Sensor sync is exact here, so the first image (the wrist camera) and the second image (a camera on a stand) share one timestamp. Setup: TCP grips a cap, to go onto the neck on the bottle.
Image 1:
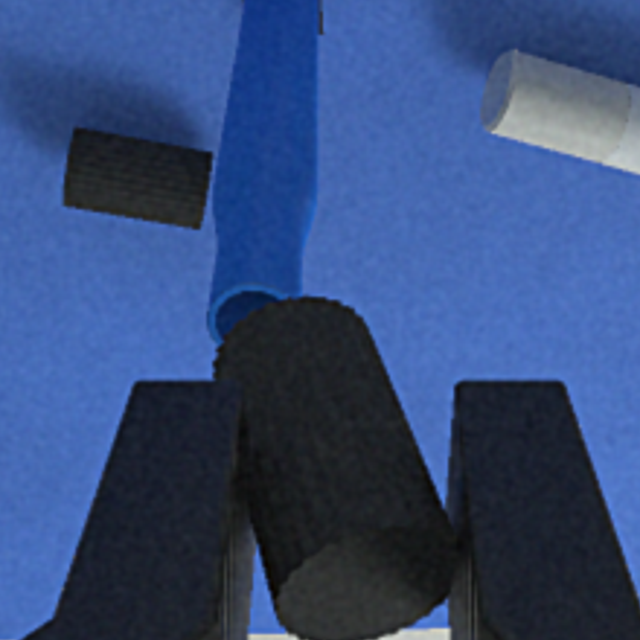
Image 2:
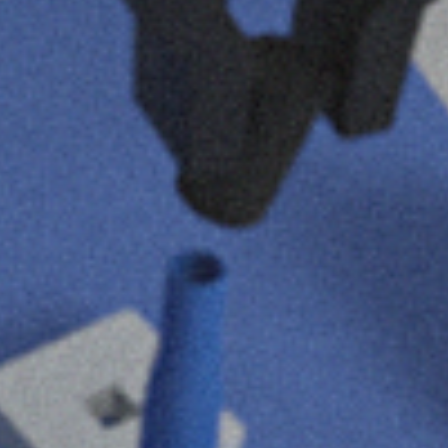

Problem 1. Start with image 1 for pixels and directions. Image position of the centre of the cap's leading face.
(292, 358)
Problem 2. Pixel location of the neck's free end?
(253, 323)
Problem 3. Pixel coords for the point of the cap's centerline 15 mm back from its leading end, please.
(330, 467)
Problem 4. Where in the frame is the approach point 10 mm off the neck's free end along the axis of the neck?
(249, 376)
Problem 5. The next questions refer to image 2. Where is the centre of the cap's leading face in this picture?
(220, 195)
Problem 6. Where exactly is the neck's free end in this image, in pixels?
(197, 267)
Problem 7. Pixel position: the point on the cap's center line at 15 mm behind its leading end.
(254, 129)
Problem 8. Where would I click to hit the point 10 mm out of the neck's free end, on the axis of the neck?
(202, 221)
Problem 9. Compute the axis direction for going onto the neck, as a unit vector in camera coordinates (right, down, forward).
[0.01, 0.74, 0.67]
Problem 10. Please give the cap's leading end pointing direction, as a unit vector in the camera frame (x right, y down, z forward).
[-0.28, 0.67, 0.69]
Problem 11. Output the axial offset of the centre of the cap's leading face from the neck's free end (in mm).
11.7
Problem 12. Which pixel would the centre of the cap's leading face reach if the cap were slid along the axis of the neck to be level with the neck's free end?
(214, 249)
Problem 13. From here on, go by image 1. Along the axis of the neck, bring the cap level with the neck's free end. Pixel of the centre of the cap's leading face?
(295, 296)
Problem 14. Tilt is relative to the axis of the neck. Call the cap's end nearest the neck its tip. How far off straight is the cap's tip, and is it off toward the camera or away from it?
7.6°, toward the camera
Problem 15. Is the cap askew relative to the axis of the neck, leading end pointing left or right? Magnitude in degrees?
15.0 degrees left
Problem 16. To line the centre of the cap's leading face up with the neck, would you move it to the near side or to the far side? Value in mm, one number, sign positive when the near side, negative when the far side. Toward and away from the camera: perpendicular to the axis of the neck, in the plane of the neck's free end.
-3.9
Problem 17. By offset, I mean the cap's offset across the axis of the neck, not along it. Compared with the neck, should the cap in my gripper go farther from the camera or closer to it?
It should go farther from the camera.
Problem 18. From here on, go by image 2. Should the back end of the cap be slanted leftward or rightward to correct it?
It should be slanted leftward.
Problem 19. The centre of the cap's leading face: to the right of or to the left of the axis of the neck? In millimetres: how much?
2.4 mm right
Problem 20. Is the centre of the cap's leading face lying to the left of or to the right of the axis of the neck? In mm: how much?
2.4 mm right
